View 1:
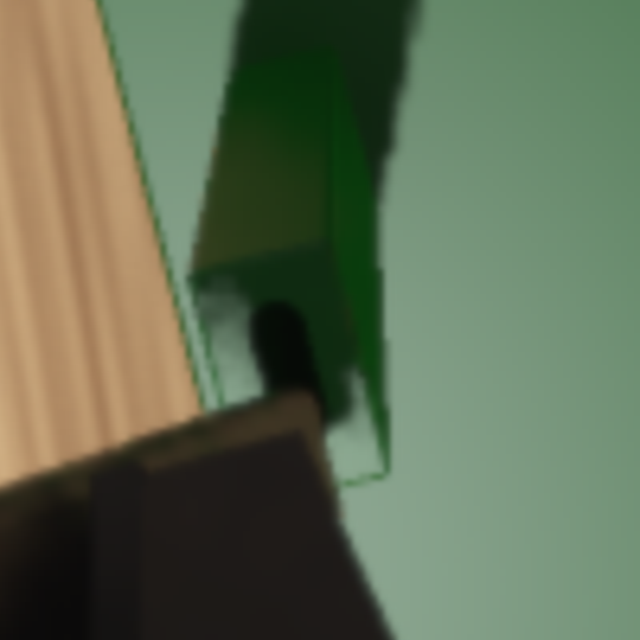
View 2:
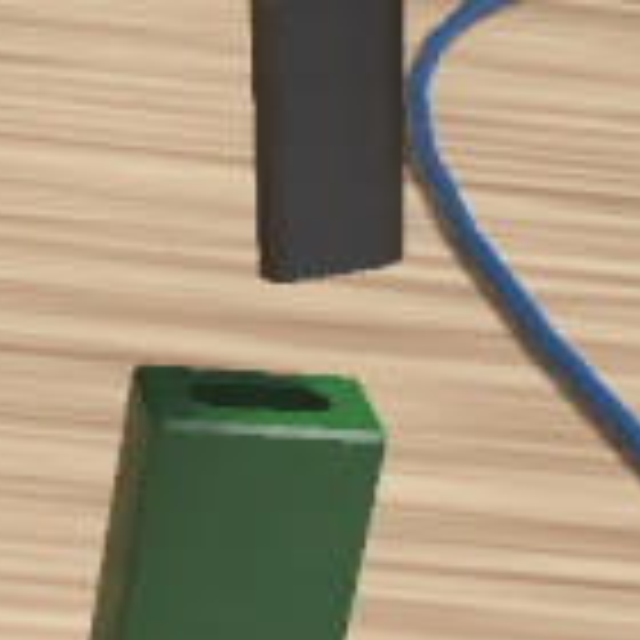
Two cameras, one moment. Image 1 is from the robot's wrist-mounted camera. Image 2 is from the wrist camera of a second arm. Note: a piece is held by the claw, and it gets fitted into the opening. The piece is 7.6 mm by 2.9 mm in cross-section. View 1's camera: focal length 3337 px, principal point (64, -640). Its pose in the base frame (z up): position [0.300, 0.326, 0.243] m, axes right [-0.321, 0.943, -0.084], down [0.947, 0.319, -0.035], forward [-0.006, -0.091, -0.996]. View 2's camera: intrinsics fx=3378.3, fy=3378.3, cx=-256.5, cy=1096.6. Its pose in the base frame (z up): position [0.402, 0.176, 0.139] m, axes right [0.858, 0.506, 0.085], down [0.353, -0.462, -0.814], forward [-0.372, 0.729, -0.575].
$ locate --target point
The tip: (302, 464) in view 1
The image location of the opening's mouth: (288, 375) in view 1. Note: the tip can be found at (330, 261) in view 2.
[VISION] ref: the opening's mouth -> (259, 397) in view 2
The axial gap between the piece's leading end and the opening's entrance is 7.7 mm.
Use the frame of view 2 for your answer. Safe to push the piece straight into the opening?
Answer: No. Tilt the piece's back end 10.3° right and 11.8° away from the camera, pivoting on its tip. Roll it 2.1° clockwise, as seen from its back end. Move the piece 2.3 mm left and 0.8 mm towards the camera. Then slide it straight in.
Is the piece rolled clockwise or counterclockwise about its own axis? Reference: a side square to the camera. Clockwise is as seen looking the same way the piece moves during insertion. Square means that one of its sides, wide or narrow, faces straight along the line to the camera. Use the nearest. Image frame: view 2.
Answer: Counterclockwise
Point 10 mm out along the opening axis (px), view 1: (285, 430)
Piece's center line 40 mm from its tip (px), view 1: (79, 567)
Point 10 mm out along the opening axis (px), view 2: (293, 216)
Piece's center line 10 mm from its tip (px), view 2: (328, 86)
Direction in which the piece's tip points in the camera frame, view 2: [0.13, 0.71, 0.70]
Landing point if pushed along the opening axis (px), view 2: (304, 398)
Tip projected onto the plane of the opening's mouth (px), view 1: (304, 421)
